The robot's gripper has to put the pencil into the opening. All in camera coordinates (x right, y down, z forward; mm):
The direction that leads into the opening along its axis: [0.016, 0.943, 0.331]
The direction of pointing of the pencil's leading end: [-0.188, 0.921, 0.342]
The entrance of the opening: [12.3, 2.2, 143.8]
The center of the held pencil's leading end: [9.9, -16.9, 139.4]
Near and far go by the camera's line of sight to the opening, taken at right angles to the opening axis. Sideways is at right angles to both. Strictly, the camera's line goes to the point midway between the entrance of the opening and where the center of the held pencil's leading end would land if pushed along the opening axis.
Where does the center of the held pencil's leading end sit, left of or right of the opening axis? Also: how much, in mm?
left, 2.2 mm
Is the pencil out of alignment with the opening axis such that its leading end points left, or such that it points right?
left
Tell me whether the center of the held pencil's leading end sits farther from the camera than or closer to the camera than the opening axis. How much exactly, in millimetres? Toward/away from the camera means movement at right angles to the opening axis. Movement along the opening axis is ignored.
farther, 2.0 mm
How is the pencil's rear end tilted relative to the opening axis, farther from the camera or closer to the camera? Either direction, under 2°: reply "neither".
neither
